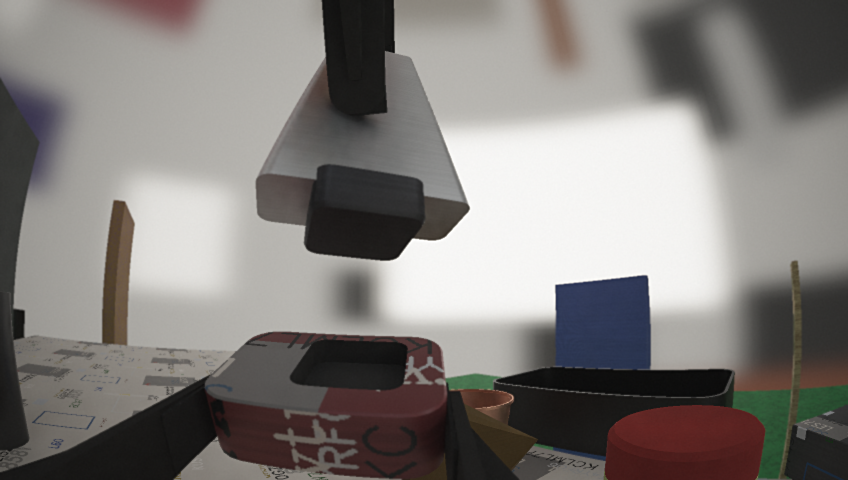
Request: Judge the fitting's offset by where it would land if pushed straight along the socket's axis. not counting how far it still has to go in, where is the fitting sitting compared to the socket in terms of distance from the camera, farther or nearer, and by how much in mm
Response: farther, 3 mm

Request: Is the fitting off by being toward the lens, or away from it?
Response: Away from the lens, 3 mm.

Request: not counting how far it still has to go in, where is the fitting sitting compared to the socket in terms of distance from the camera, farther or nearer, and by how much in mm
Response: farther, 3 mm

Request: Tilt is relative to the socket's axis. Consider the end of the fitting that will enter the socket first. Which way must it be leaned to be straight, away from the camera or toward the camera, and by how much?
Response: Away from the camera, 34.1°

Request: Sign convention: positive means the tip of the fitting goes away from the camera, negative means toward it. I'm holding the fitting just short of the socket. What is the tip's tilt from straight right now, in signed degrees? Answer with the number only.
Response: -34.1

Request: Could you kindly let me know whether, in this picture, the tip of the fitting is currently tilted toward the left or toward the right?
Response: The tip is tilted toward the left.

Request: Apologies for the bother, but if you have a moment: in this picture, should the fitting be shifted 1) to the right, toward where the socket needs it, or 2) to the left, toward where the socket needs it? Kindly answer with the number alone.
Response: 2

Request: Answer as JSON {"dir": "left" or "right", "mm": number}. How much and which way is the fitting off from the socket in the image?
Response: {"dir": "right", "mm": 3}
